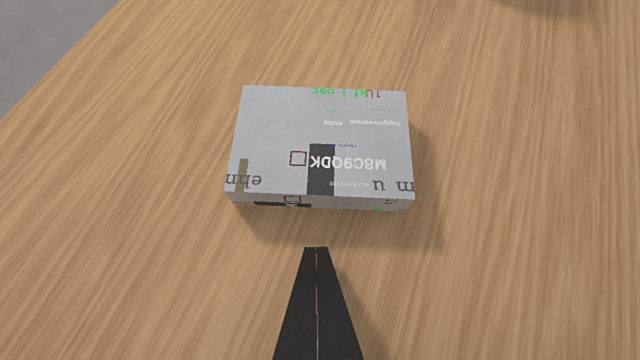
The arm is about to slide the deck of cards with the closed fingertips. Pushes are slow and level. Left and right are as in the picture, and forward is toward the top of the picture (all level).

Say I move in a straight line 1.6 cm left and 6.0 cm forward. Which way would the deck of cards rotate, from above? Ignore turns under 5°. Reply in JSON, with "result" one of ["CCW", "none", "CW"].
{"result": "CW"}

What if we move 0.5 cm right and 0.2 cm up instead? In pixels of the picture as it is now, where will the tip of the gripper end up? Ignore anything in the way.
[327, 253]
